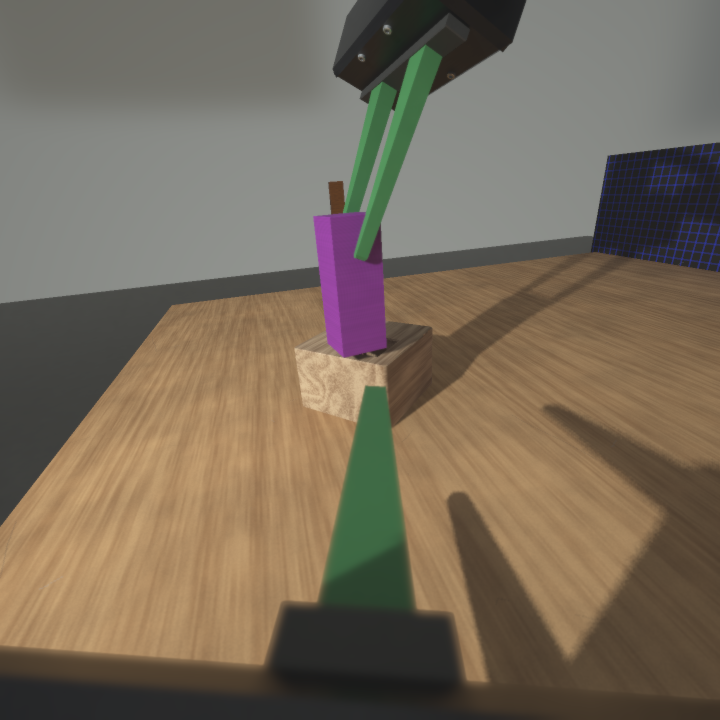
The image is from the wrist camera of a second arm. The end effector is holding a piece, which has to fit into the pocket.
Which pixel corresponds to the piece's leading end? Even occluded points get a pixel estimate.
(356, 345)
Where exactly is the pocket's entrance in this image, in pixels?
(368, 344)
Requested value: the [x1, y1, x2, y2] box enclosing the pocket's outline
[338, 334, 398, 356]
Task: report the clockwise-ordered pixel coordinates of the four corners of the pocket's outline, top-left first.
(338, 349), (361, 334), (398, 340), (376, 356)
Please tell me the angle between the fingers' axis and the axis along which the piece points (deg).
26
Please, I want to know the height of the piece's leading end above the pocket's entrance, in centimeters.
0.64
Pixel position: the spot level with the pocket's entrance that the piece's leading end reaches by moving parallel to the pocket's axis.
(356, 353)
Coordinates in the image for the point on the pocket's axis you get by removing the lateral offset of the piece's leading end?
(368, 336)
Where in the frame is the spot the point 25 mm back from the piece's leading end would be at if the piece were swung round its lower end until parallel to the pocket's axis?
(353, 312)
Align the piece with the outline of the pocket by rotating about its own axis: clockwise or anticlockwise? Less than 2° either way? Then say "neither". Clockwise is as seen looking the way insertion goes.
anticlockwise
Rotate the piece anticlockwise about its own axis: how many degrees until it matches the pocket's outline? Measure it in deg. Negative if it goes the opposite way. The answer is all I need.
34
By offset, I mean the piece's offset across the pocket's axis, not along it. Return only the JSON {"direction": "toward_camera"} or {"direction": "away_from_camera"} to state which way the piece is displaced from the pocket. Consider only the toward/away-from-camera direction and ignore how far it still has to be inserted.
{"direction": "toward_camera"}
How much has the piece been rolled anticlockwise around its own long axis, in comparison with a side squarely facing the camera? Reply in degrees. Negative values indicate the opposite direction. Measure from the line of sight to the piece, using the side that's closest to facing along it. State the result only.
22
